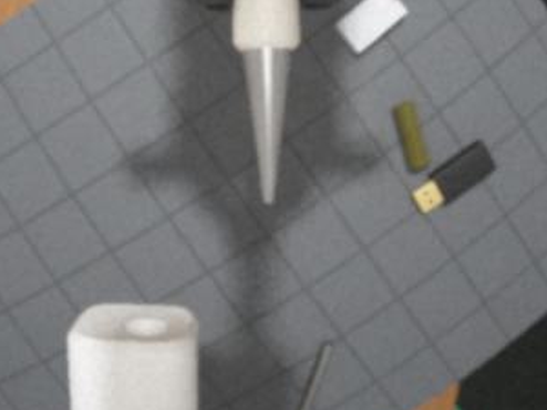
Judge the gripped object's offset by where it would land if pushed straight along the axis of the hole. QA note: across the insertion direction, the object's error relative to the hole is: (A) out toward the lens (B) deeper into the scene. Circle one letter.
A

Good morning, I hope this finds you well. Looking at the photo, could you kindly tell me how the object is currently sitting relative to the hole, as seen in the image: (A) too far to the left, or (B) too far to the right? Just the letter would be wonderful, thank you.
B

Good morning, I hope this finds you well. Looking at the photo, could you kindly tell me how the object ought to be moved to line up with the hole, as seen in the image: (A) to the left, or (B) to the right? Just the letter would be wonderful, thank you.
A

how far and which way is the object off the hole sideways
20.1 mm right
